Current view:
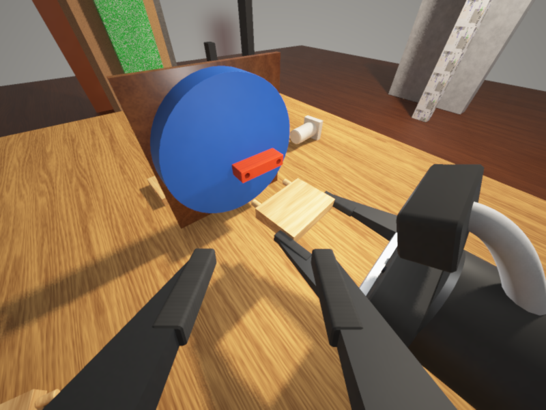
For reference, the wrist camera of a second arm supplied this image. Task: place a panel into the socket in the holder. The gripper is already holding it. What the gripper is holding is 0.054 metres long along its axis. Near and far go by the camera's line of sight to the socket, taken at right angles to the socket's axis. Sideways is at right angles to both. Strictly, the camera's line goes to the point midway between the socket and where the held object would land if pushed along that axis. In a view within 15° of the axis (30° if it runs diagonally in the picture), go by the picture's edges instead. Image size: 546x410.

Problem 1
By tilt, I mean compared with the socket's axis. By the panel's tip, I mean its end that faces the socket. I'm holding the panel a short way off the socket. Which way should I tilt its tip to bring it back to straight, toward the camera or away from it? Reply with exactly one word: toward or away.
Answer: away

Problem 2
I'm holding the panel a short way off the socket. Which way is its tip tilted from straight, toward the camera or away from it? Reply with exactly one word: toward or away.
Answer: toward

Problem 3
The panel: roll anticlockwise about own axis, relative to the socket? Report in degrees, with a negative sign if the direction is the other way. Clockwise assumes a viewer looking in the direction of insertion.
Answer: -0.3

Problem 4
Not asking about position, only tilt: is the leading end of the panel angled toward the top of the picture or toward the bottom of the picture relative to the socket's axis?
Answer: down

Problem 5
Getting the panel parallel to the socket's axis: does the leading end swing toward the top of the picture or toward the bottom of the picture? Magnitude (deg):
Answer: 5.2° up

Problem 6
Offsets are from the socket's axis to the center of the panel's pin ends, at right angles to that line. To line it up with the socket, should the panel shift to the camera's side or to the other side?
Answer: the other side
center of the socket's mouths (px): (263, 168)
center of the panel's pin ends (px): (269, 191)
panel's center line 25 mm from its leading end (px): (288, 204)
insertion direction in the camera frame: [-0.63, -0.55, 0.55]
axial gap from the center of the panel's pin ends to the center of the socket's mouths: 33.1 mm
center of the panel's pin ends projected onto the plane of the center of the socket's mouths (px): (250, 175)
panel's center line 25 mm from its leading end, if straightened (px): (286, 205)
